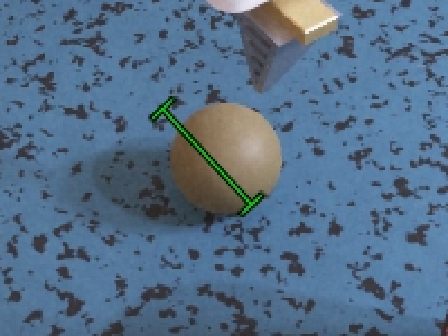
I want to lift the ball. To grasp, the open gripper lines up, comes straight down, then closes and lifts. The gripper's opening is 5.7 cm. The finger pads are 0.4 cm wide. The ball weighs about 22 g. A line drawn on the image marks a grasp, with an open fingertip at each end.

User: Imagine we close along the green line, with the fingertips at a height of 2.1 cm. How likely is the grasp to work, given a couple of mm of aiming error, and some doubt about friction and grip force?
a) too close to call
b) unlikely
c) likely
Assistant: c
